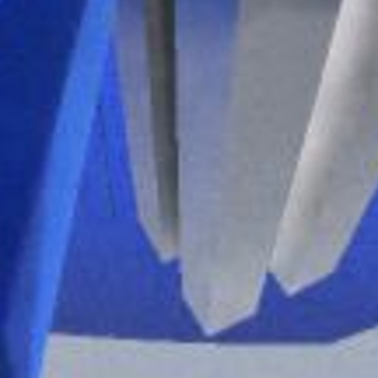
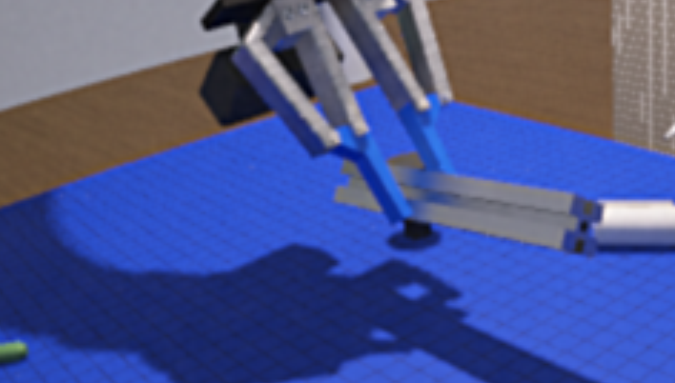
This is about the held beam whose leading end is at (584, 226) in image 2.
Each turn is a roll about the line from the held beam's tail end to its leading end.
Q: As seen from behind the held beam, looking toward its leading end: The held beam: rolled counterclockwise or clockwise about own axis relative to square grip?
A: counterclockwise
